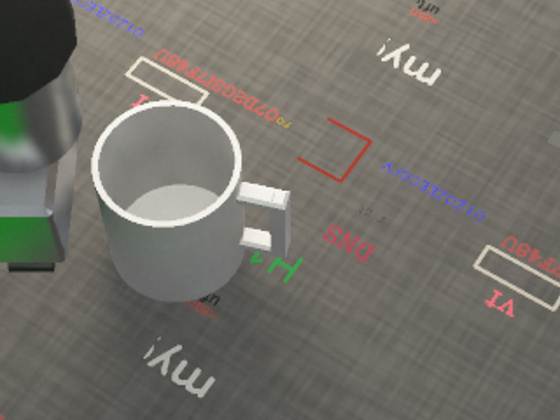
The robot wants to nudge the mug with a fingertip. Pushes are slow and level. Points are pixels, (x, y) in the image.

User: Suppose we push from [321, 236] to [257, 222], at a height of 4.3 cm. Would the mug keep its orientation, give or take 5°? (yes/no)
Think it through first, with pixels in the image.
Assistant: In the image, it goes mostly left.
The center of mass is at [183, 211]. Projected to the push's height, it's at [182, 207].
The push's line passes through the center of mass.
Pushing left, through the center of mass, slides it with almost no turn.
Answer: yes
